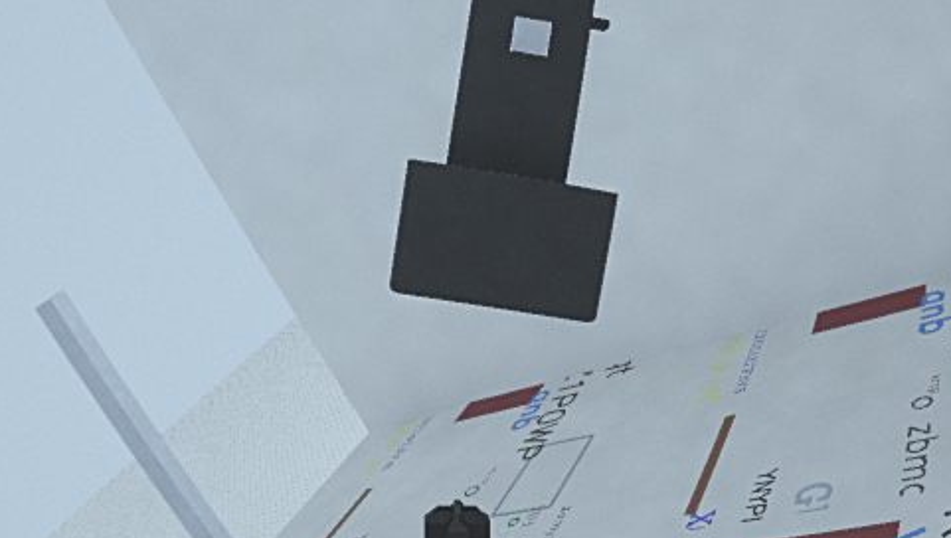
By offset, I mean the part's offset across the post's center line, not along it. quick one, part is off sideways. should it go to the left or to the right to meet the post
to the left
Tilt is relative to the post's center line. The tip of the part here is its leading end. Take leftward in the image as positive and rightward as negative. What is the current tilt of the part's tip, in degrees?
8.5°
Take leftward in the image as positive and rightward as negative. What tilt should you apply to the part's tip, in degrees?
-8.5°
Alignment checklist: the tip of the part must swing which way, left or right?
right
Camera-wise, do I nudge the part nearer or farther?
nearer
